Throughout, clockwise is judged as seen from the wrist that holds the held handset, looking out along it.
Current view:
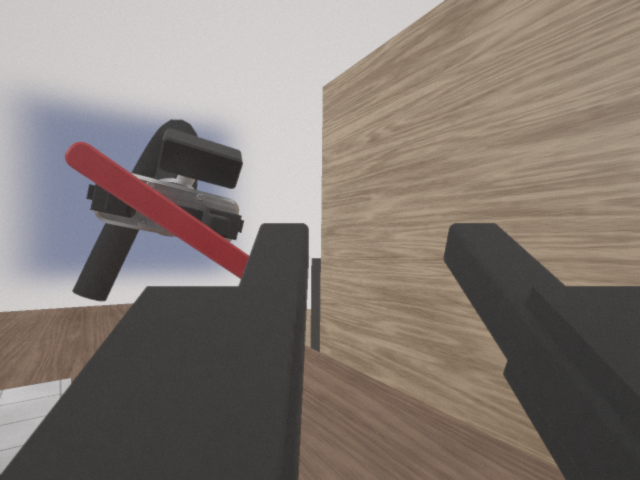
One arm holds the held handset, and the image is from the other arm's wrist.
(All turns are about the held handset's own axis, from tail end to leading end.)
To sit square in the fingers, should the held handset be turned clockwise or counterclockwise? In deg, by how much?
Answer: clockwise, 23°

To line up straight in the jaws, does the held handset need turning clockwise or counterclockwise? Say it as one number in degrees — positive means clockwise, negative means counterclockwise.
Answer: 23
